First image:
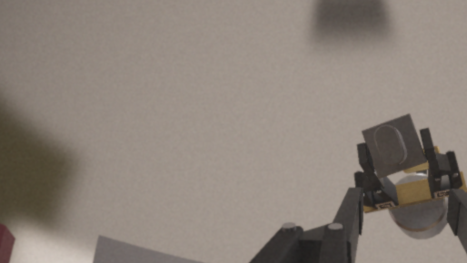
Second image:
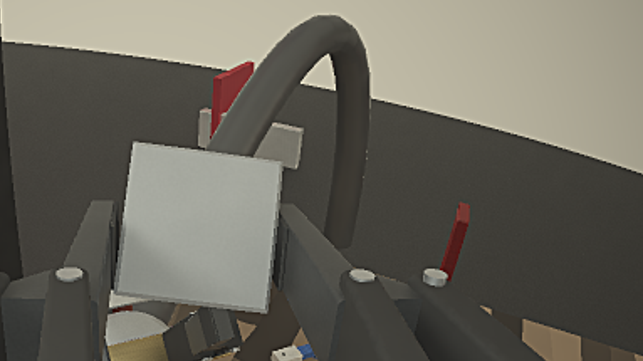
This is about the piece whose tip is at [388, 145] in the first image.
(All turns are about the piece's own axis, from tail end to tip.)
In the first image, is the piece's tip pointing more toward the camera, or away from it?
Toward
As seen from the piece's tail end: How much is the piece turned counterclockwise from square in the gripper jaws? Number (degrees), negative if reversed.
-6.6
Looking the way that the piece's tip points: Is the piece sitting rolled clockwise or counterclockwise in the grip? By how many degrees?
6.6 deg clockwise
